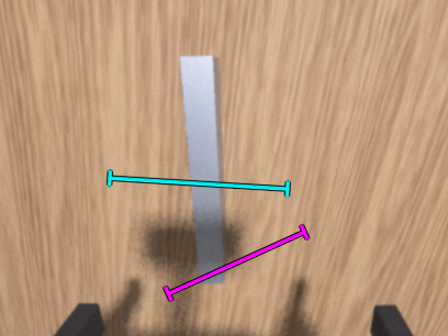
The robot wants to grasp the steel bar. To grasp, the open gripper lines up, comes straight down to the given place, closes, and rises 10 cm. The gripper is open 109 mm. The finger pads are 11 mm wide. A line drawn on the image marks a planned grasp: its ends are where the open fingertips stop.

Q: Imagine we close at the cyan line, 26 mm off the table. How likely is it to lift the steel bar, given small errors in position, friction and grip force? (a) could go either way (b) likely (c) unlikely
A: b
